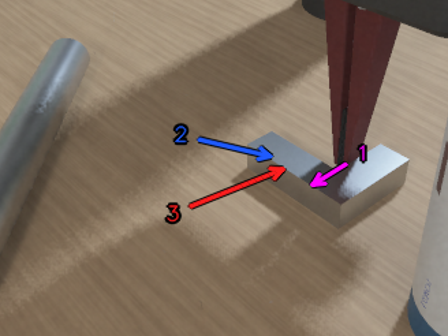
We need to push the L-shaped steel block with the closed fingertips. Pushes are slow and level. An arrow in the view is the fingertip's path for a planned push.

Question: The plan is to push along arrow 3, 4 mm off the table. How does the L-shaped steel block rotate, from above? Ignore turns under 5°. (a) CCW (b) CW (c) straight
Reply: b
